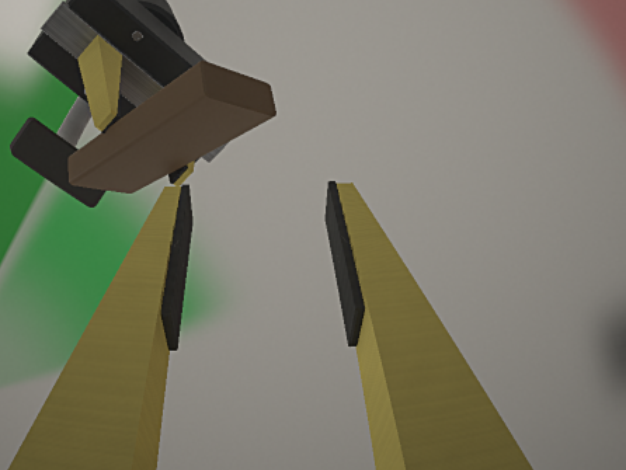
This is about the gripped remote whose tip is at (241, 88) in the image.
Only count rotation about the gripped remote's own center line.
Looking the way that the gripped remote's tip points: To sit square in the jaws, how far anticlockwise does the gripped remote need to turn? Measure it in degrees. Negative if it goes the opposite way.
27
